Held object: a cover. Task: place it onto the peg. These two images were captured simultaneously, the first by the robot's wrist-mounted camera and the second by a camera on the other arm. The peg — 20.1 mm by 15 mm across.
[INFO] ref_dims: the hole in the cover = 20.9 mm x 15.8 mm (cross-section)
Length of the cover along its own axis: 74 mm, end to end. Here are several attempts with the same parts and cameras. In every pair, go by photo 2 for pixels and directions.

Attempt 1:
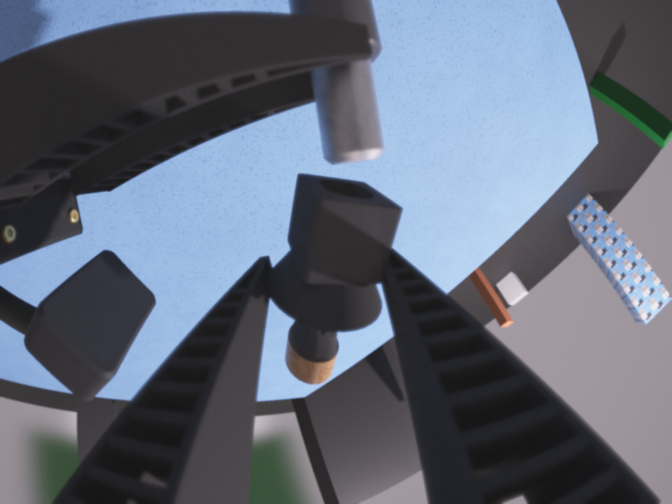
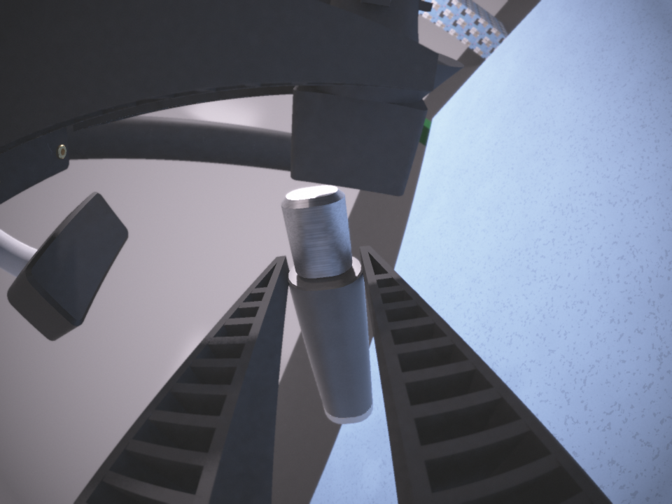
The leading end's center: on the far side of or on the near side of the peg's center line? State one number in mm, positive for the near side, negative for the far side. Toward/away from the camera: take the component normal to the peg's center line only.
1.1
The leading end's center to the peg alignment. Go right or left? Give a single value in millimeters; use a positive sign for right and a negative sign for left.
-12.6
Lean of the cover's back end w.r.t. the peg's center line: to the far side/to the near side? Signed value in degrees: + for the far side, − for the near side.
-18.2
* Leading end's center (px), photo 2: (350, 164)
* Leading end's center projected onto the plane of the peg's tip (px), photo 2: (352, 187)

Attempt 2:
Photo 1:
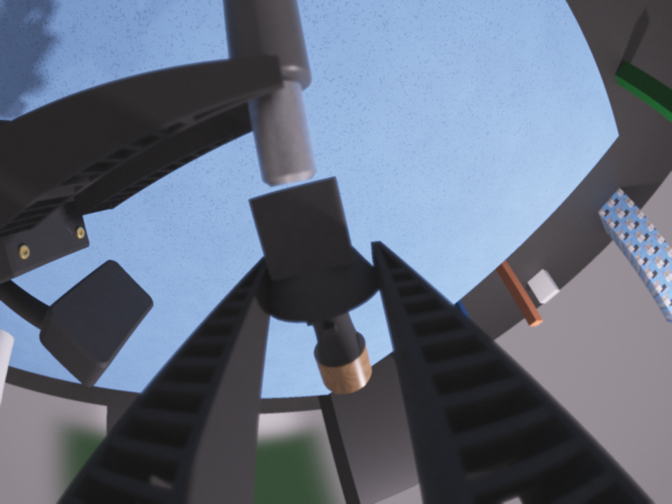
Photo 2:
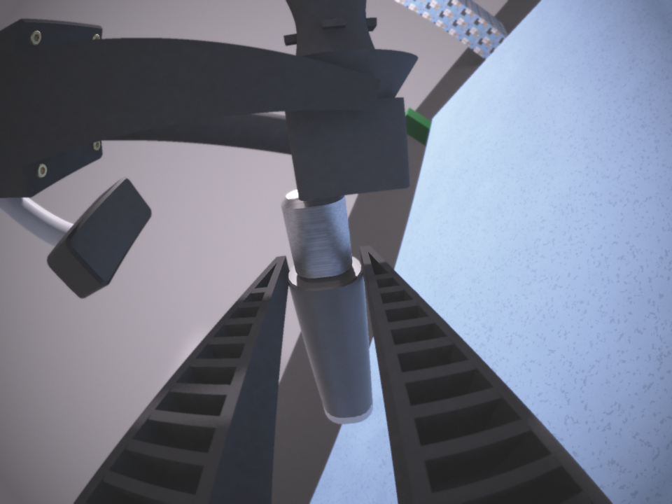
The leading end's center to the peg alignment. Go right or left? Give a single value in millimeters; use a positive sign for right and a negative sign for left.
-12.2
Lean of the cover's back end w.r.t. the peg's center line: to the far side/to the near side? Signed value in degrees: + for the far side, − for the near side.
2.9
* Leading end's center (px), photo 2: (350, 183)
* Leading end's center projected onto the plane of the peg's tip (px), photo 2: (351, 187)

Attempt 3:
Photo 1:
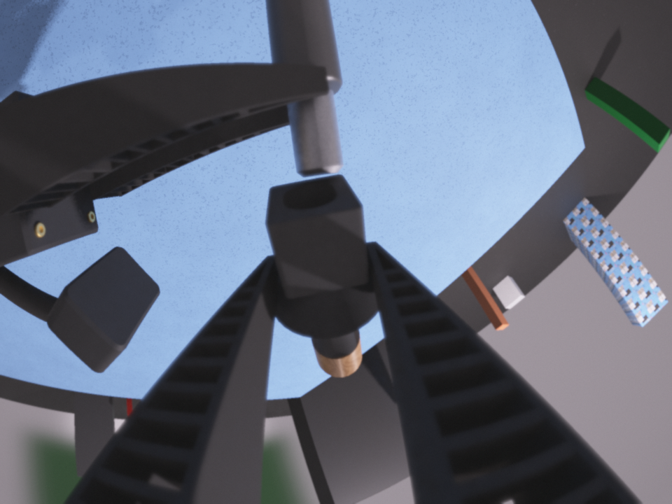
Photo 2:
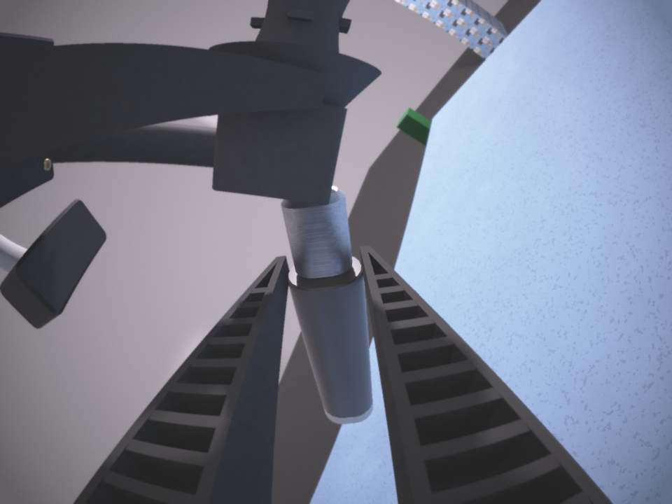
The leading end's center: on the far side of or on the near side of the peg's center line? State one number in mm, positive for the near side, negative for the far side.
3.6
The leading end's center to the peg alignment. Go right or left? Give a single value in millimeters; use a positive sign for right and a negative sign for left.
10.3
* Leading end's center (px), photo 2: (274, 184)
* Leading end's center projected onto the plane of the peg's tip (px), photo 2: (278, 202)

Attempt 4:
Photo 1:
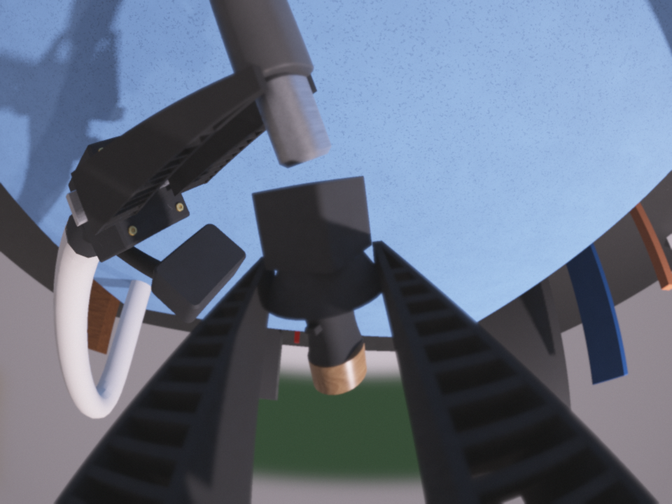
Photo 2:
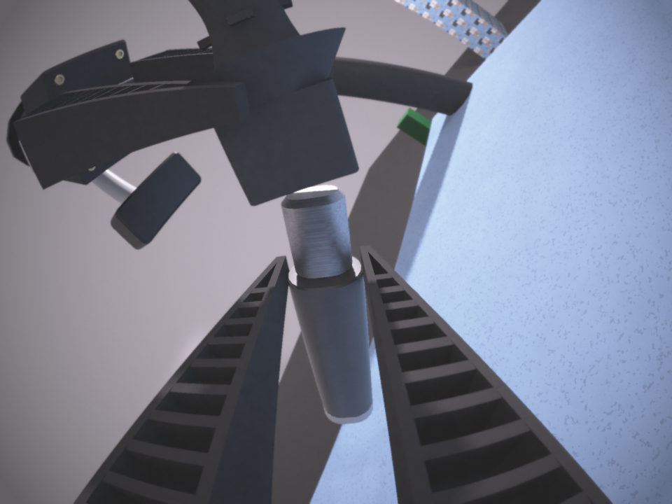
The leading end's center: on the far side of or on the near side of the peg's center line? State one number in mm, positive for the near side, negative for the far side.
1.1
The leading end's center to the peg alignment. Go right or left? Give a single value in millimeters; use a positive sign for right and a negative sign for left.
1.5
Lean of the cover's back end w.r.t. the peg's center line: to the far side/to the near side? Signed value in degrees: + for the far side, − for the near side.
-7.0
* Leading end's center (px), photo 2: (303, 172)
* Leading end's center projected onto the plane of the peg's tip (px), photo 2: (306, 194)

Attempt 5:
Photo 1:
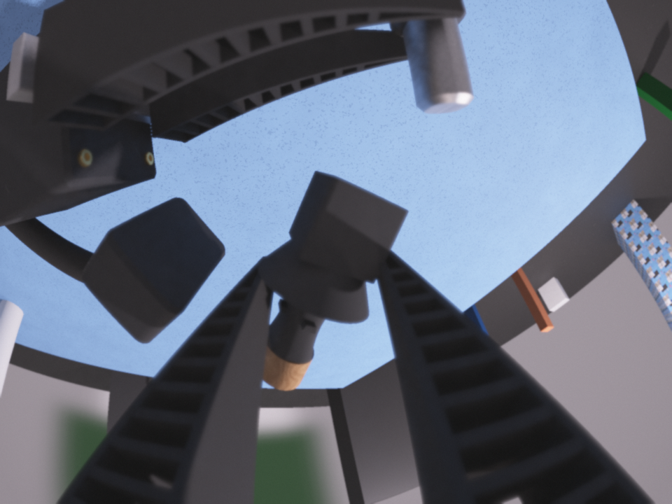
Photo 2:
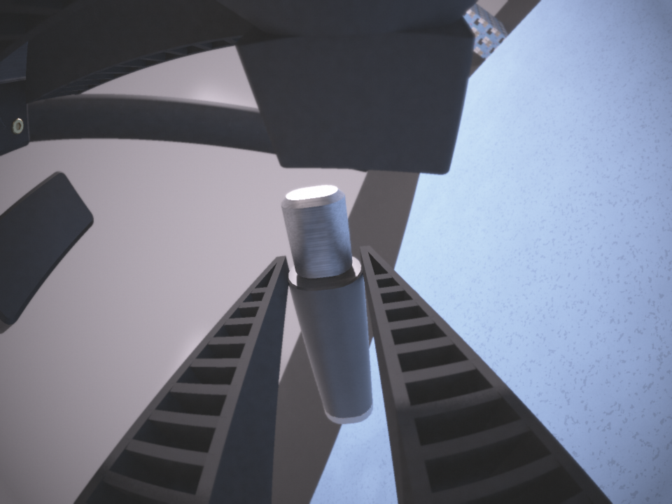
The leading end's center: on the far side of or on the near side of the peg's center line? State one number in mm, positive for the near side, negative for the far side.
26.8
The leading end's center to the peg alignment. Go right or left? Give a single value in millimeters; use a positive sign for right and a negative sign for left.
-15.5
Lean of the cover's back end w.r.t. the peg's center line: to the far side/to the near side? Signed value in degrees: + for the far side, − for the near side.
-31.7
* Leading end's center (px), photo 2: (367, 125)
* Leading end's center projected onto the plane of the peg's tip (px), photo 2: (375, 220)
